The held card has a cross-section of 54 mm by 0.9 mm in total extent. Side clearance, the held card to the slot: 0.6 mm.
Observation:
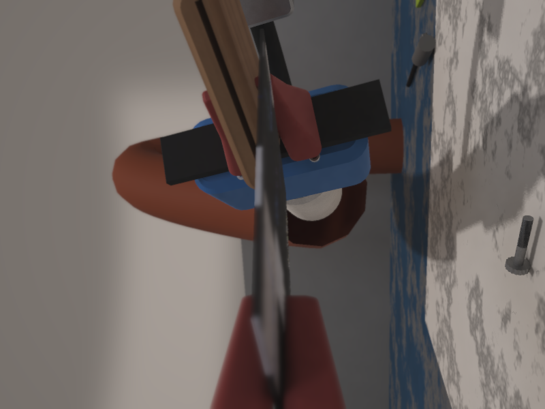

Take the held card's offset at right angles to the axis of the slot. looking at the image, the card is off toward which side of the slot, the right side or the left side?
the right side
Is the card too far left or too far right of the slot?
right
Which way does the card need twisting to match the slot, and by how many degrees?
Counterclockwise, 10°
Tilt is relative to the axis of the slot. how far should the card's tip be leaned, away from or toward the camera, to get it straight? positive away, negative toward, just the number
+3°
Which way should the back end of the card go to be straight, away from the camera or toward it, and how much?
Toward the camera, 3 degrees.
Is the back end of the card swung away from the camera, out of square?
Yes
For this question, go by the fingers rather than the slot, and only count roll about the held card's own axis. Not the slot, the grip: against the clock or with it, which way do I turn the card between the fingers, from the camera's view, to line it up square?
with
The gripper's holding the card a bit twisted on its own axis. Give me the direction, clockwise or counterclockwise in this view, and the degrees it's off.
Counterclockwise, 7°
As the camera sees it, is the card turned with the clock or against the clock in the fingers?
against
